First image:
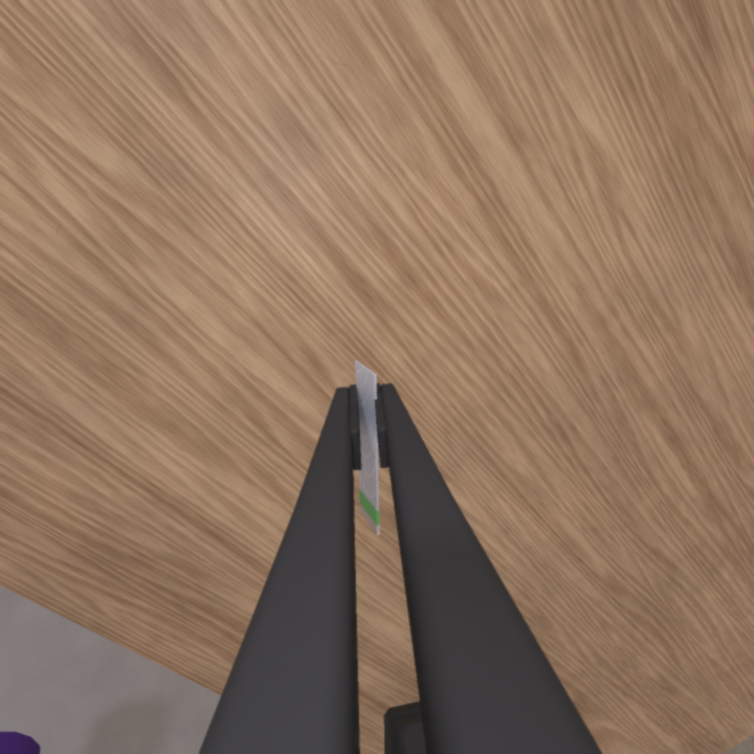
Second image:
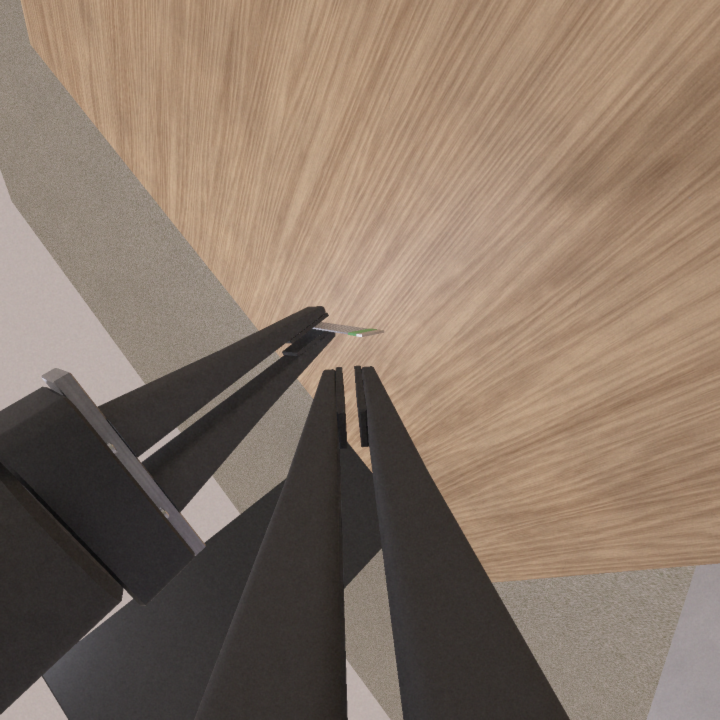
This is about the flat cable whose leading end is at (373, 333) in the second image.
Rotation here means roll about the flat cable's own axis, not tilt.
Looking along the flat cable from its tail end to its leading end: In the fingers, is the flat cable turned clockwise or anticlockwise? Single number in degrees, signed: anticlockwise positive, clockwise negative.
22.8
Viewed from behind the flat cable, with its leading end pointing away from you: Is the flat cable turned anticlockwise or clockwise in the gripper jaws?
Anticlockwise
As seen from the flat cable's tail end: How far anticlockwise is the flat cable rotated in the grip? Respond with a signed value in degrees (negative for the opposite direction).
22.8
